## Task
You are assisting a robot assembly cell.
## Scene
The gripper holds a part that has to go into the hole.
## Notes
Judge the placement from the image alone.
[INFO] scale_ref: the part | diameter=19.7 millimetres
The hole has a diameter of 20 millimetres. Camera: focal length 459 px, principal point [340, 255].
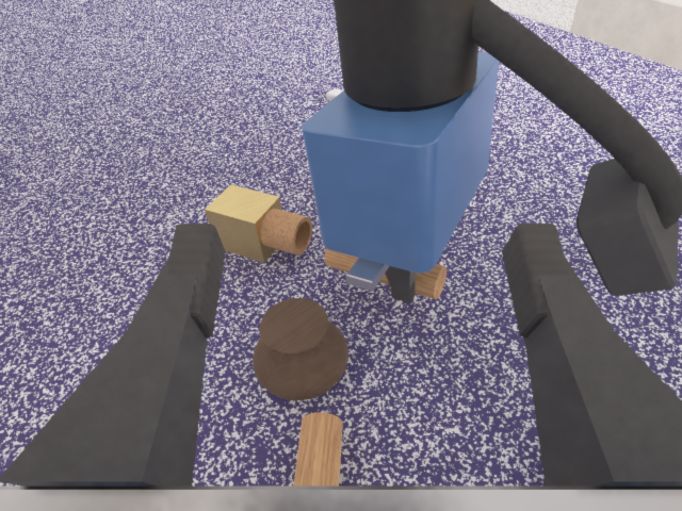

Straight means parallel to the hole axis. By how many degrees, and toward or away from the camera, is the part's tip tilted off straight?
6 degrees, away from the camera.
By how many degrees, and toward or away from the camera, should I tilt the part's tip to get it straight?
6 degrees, toward the camera.
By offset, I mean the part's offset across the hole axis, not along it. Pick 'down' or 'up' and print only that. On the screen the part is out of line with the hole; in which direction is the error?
down
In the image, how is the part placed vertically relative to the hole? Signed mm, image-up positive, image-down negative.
-4 mm
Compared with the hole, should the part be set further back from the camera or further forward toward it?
Further back
